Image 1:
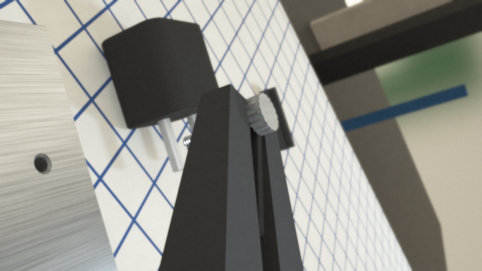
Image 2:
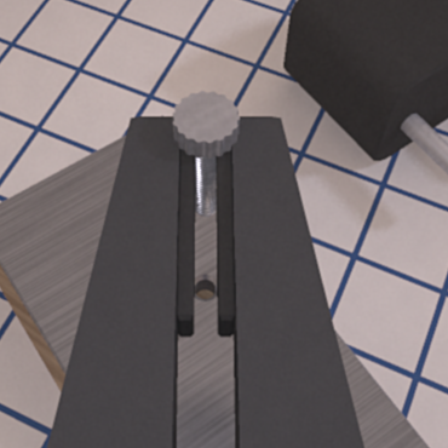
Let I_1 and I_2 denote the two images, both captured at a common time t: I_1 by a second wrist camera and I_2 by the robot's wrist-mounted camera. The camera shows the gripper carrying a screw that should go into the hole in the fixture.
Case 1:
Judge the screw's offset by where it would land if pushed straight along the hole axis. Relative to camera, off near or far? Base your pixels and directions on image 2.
Near

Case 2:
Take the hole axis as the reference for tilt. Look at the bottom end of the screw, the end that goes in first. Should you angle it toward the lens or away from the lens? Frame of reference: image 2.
away

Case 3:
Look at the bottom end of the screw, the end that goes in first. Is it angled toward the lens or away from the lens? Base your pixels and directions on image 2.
toward

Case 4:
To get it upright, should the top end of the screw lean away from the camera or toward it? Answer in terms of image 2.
toward
